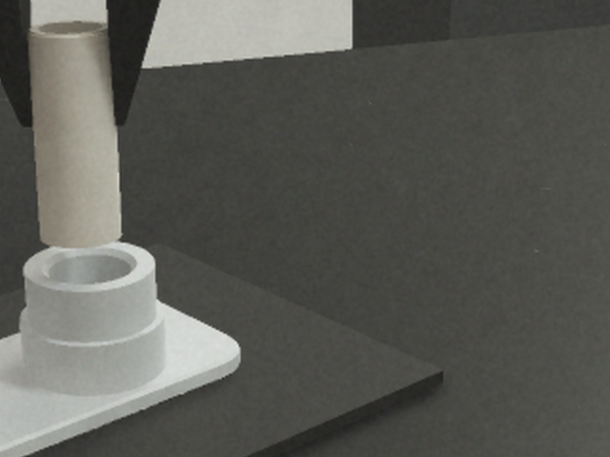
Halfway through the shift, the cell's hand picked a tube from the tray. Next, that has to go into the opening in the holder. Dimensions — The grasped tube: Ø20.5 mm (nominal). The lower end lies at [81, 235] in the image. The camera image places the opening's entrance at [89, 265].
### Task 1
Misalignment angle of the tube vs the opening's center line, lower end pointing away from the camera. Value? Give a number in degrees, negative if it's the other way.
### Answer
-4
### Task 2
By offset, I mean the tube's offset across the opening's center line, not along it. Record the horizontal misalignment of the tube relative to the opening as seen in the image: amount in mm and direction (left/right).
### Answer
1.7 mm left
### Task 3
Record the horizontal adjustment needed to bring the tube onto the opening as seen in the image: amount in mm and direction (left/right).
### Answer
1.7 mm right
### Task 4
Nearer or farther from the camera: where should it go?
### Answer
farther
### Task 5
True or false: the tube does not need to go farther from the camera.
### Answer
False
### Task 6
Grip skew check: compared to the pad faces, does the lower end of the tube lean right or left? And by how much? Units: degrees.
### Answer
0 degrees
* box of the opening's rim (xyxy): [47, 249, 131, 281]
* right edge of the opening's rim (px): [131, 262]
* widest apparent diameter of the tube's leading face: 81 px
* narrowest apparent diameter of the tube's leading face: 25 px
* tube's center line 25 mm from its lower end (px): [75, 139]
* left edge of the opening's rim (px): [47, 267]
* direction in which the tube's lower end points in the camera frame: [0.03, 0.95, 0.32]
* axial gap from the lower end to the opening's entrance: 9.6 mm
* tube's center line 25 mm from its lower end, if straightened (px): [75, 141]
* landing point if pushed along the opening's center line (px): [83, 270]
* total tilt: 4 degrees
